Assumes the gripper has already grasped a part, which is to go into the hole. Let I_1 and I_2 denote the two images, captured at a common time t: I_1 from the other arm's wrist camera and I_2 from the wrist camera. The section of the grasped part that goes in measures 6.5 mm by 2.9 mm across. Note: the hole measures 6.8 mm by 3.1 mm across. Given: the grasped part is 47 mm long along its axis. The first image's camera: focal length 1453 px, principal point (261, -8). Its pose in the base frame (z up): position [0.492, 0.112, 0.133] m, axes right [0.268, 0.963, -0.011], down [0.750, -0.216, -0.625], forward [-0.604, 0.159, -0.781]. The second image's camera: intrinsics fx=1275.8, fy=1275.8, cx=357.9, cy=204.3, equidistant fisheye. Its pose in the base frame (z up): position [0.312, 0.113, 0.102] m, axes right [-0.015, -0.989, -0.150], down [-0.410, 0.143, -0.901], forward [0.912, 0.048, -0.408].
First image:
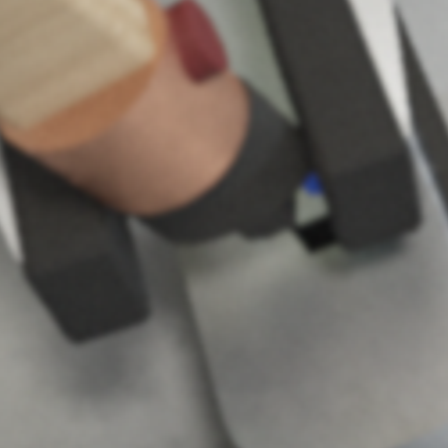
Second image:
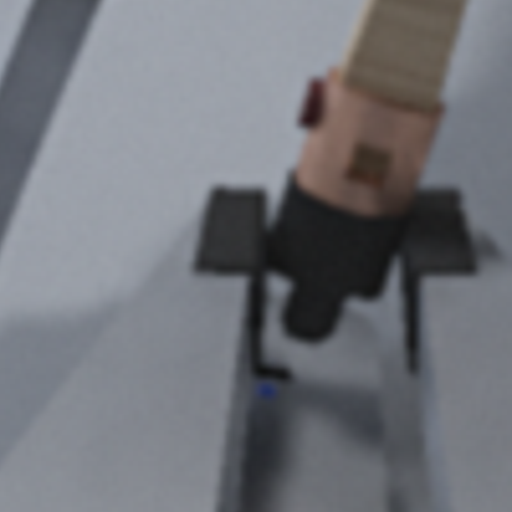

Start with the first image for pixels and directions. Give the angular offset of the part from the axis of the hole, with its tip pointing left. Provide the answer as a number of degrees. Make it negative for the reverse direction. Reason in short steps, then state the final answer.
Tip at (281, 224)
30 mm back along its center line: (83, 69)
If it were straight, that would be at (144, 33)
The difference has a component of 63.1 px left
At about 14.71 px/mm, that's 63.1 / 14.71 = 4.3 mm
Its back end leans asin(4.3 / 30) = 8° that way, so its tip points right
So: -8
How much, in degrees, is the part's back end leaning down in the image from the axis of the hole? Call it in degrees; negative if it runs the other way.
3
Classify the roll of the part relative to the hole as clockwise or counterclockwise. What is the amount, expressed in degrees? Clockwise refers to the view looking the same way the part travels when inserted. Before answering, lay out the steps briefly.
Across its tip, its midline runs from (262, 233) to (299, 214)
Matched to the hole, that would run from (262, 233) to (299, 214)
So it's rolled about 0°
So: 0°
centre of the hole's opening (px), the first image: (330, 229)
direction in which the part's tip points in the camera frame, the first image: [0.43, 0.45, 0.78]
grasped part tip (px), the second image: (301, 339)
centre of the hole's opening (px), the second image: (268, 371)
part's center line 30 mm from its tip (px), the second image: (384, 97)
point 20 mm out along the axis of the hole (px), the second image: (291, 214)
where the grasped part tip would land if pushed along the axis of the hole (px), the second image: (295, 373)
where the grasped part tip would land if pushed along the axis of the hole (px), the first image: (297, 246)
